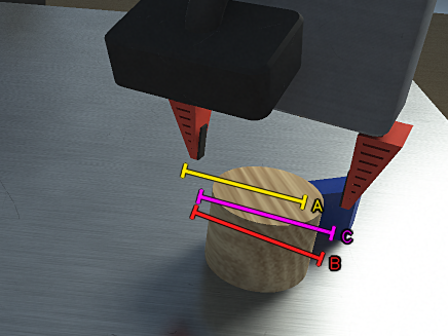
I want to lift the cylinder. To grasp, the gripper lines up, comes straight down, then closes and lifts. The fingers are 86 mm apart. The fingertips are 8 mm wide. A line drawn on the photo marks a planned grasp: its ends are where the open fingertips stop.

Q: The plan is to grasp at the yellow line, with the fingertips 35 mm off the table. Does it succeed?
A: No.
